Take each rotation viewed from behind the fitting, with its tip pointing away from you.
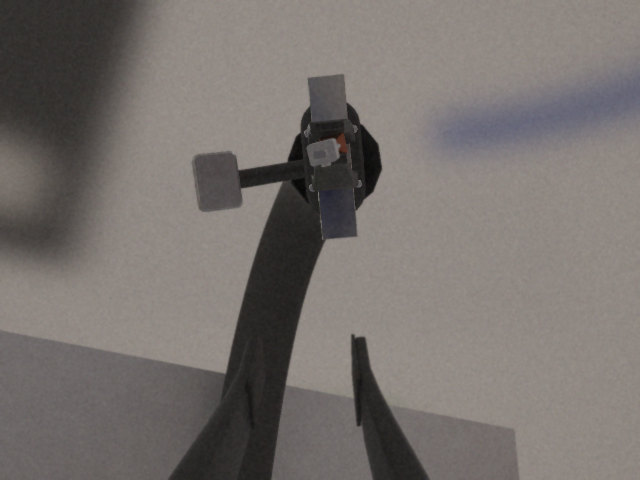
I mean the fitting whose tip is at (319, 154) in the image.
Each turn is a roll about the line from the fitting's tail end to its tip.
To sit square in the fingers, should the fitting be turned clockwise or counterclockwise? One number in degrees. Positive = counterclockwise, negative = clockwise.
8
